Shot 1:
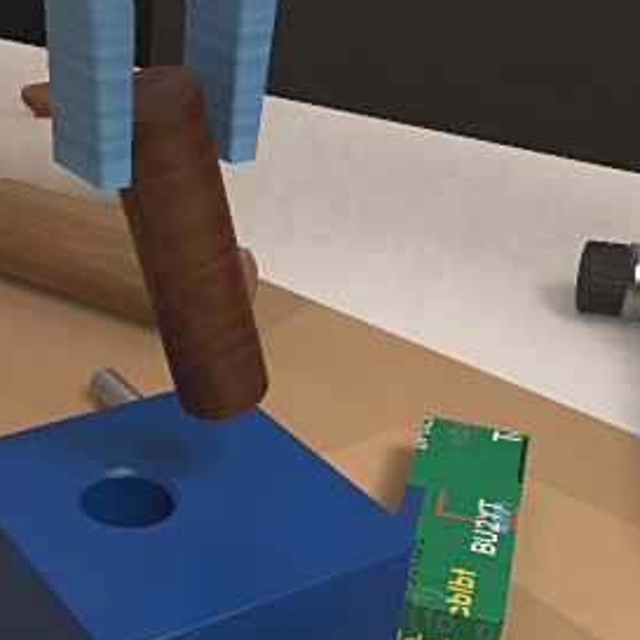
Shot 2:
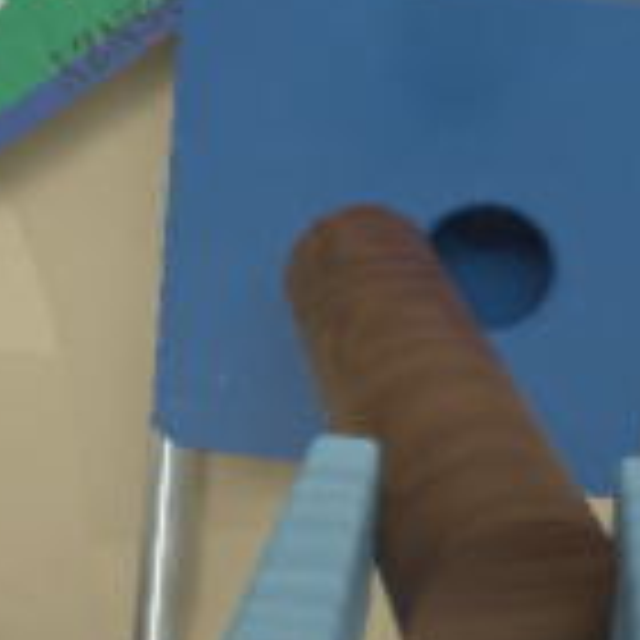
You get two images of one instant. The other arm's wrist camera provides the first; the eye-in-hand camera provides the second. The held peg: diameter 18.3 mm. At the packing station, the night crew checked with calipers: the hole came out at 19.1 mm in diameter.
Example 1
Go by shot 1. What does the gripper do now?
Tilt the held peg's back end 15° to the right and 11° away from the viewer, pivoting on its tip. Shift the held peg 17.9 mm to the left and 0.9 mm toward the viewer. Then guide it straight in.
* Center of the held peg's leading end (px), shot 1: (223, 388)
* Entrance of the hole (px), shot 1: (127, 497)
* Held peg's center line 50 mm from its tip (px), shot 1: (167, 174)
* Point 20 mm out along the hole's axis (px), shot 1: (131, 414)
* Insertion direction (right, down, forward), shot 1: [-0.05, 0.86, 0.51]
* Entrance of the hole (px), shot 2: (485, 273)
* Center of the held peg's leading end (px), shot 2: (359, 274)
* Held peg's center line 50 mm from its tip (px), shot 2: (468, 507)
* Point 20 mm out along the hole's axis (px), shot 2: (478, 335)
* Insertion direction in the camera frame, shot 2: [0.00, -0.24, 0.97]
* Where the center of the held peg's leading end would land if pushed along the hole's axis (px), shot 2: (384, 198)
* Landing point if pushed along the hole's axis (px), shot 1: (214, 500)
